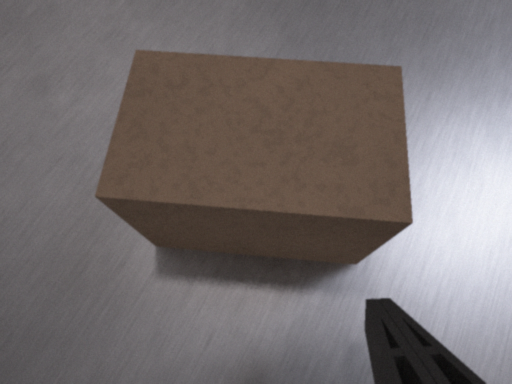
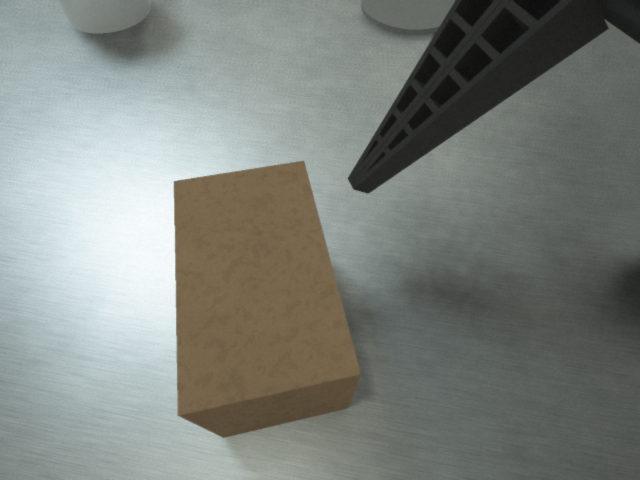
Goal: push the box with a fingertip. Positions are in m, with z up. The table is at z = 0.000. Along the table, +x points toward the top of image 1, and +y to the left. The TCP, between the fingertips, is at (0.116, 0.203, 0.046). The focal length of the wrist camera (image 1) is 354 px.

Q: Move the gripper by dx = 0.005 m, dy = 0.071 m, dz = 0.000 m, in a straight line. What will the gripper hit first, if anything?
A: Nothing
